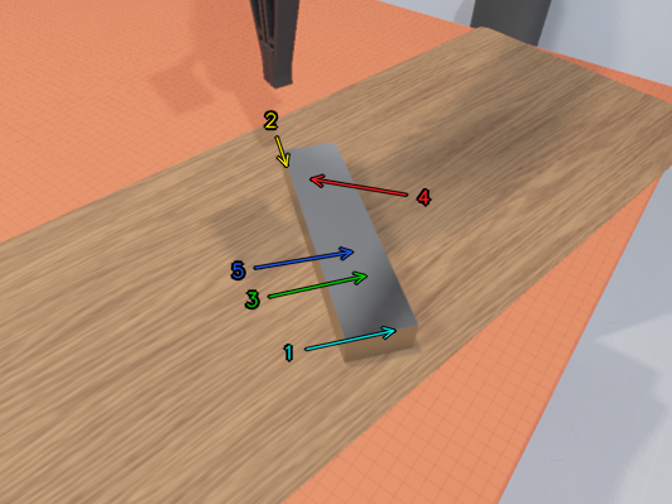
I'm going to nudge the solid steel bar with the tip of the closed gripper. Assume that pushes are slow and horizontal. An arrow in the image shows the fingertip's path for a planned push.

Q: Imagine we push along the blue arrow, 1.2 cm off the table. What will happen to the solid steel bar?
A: It slides, and turns counterclockwise by about 20° (seen from above).

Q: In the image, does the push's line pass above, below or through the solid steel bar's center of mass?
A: Below it

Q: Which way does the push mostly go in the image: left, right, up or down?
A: right

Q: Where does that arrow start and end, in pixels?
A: From (255, 267) to (351, 252)
